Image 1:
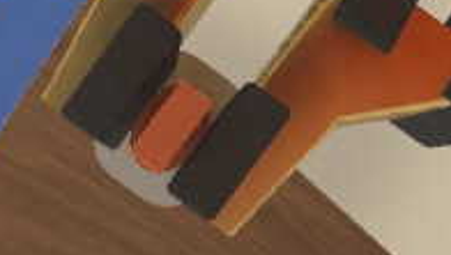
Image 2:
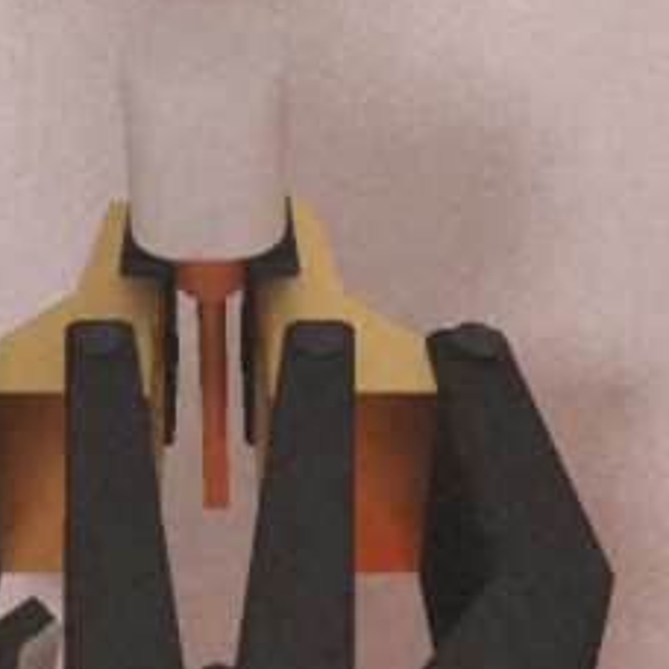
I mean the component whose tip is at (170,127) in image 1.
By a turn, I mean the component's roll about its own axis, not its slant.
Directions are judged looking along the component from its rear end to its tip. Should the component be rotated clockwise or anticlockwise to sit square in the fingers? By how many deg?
0.0 degrees
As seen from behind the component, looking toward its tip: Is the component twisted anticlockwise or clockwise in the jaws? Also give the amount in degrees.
0.0 degrees
